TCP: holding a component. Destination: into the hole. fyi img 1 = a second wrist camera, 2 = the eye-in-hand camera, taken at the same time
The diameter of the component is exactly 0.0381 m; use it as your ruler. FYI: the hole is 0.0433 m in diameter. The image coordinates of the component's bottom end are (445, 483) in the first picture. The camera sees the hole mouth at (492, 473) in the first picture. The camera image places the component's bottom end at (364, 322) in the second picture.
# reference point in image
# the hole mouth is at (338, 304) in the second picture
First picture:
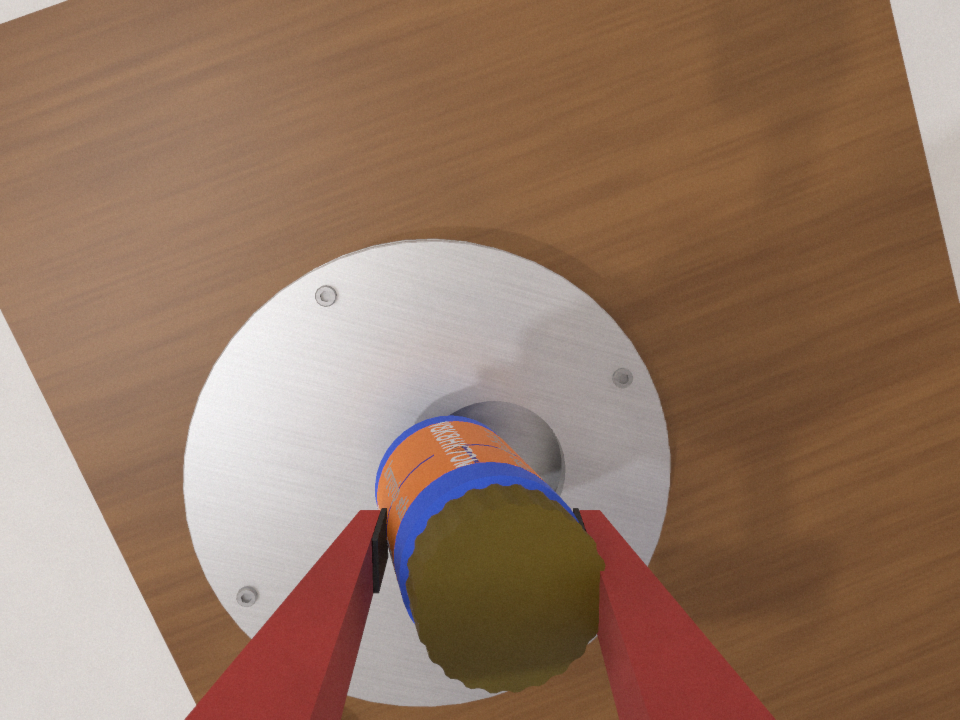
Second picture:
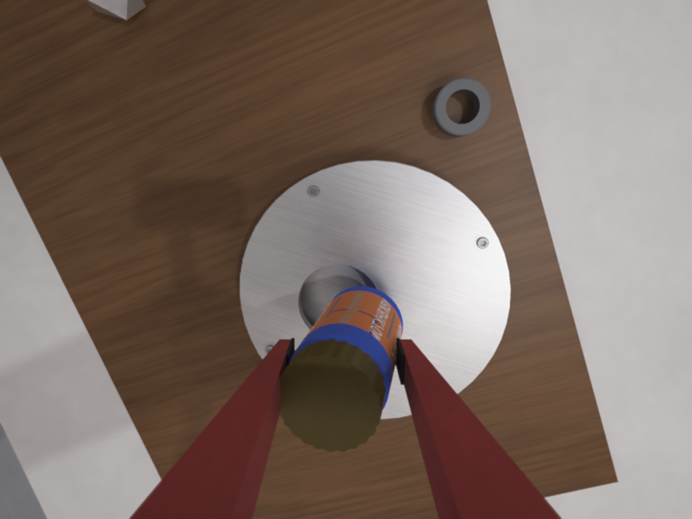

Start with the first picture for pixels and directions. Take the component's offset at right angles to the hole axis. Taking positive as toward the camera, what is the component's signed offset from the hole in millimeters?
+6.6 mm
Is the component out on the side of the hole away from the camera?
No
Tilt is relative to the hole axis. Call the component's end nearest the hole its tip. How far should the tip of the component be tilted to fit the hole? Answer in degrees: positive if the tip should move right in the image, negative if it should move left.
+7°
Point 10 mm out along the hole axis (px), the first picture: (496, 485)
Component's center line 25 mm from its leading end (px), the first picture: (464, 515)
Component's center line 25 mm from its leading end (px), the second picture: (354, 344)
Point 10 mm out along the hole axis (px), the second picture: (336, 310)
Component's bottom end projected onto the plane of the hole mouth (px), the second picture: (366, 310)
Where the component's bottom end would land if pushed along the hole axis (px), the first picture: (442, 464)
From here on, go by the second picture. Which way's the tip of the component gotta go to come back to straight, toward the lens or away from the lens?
Away
